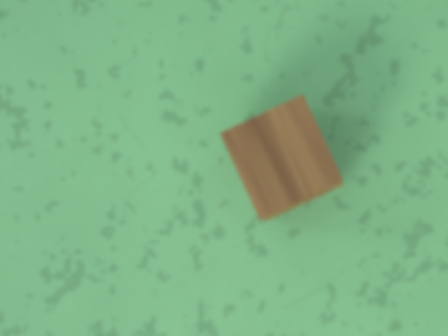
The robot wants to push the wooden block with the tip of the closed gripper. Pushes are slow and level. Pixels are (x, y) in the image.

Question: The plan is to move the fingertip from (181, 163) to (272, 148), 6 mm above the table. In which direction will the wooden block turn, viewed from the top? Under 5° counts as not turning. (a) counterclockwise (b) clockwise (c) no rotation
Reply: b
